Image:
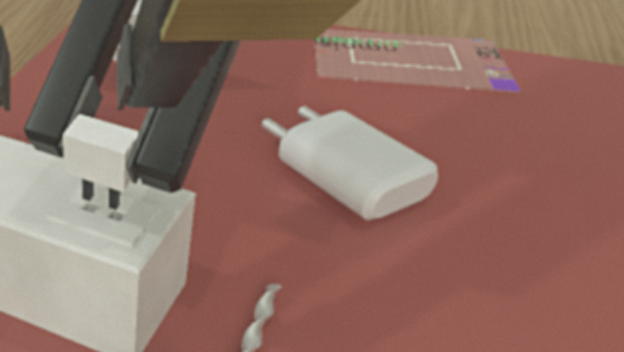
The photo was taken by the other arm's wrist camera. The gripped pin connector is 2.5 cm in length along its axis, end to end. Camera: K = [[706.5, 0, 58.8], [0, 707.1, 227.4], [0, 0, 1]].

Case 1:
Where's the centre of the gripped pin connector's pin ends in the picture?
[101, 202]

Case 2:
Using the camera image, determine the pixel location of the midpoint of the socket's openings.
[103, 210]

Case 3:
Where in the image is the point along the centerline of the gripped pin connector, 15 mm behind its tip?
[101, 161]

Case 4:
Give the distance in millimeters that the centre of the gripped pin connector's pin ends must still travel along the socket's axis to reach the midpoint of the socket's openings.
2.2 mm

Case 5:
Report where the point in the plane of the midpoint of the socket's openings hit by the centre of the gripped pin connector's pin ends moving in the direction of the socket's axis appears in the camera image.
[101, 208]

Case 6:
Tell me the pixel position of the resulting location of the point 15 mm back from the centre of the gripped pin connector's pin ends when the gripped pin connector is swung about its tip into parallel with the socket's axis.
[101, 156]

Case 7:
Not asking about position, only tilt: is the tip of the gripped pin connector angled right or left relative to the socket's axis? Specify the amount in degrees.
0 deg

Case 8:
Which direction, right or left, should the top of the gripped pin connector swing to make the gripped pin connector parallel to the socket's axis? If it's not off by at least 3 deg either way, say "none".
none

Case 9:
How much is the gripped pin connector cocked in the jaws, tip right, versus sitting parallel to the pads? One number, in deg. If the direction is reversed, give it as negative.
0

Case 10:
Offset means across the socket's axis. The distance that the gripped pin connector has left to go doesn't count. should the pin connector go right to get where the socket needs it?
yes

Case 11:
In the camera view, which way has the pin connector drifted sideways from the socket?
To the left

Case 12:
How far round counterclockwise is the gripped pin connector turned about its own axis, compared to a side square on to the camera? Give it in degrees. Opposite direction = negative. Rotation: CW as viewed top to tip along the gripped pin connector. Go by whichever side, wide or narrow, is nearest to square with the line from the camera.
-25

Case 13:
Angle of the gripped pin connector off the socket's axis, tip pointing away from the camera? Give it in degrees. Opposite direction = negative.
8

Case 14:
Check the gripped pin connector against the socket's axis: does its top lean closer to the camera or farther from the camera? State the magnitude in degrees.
8 deg closer
